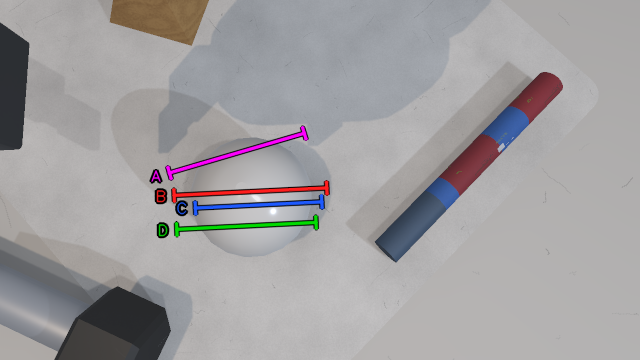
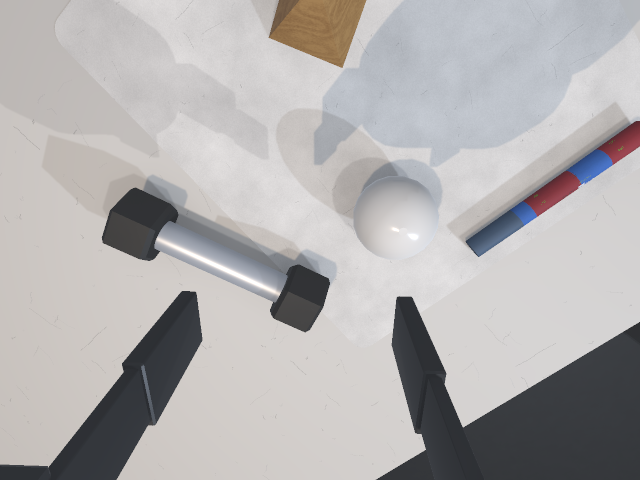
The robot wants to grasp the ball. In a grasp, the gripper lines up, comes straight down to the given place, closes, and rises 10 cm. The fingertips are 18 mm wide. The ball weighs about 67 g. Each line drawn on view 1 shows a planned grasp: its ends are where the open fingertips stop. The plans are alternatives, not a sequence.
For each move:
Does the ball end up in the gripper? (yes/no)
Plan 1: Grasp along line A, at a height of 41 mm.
no
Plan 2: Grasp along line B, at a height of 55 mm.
no
